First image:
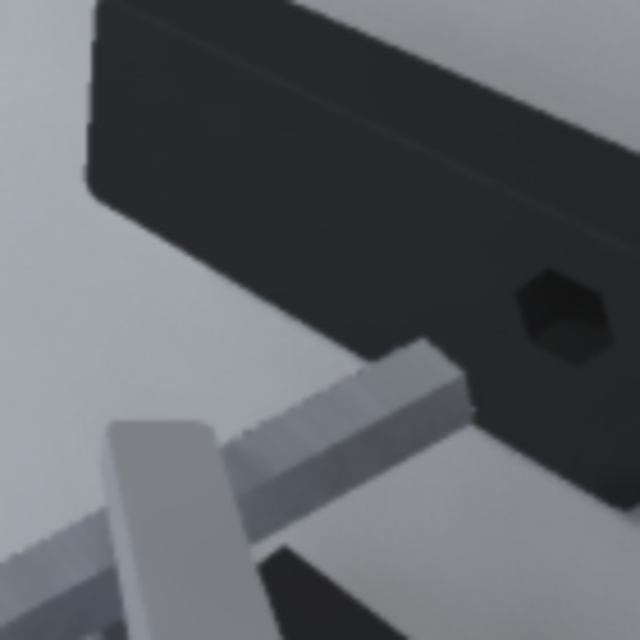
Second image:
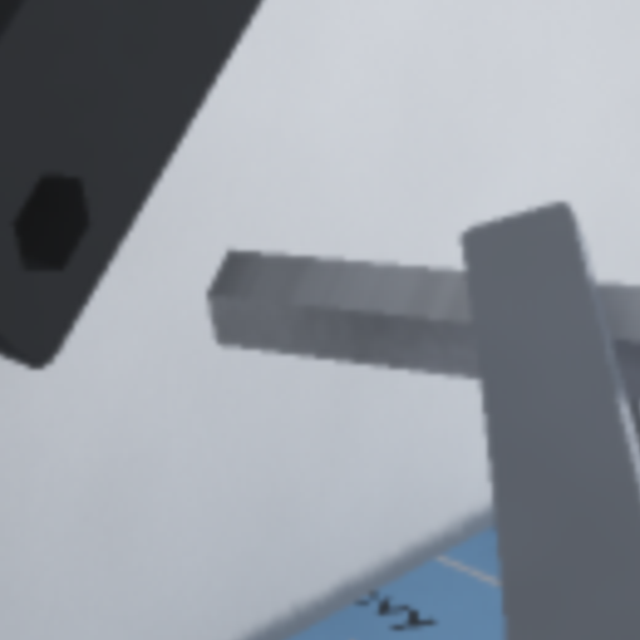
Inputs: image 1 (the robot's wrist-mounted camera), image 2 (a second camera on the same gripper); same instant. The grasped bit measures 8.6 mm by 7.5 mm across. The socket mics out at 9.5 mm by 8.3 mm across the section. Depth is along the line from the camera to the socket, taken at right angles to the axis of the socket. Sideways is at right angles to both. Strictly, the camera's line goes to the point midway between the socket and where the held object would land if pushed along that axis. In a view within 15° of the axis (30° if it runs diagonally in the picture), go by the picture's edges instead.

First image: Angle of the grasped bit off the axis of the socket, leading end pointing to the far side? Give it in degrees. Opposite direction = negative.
-9

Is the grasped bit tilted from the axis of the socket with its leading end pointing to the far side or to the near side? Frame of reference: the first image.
near side

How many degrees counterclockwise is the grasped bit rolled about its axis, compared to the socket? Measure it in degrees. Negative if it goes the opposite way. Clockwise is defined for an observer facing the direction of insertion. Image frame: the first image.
-7

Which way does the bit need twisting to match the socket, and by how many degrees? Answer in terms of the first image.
Counterclockwise, 7°

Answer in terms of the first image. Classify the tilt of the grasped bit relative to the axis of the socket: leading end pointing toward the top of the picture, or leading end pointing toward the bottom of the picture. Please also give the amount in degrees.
6 degrees down

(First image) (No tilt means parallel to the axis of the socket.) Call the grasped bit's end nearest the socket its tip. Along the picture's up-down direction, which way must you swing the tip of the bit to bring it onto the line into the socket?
Upward

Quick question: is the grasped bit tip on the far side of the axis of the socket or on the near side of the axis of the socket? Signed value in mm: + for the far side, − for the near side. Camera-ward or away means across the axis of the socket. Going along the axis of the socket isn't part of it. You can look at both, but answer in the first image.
-2.8

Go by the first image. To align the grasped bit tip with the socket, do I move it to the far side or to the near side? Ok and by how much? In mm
2.8 mm to the far side
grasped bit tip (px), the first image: (438, 383)
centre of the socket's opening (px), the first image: (563, 318)
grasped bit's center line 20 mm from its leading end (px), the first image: (239, 491)
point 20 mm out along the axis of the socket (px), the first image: (418, 422)
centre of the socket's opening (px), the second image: (52, 223)
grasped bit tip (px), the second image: (234, 299)
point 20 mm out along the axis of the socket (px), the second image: (233, 285)
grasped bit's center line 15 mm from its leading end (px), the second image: (394, 316)
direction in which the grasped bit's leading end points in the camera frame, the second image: [-0.77, 0.02, 0.64]
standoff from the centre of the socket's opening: 18.2 mm
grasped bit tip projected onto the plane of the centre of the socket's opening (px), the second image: (70, 242)
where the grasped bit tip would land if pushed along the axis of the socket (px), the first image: (572, 289)
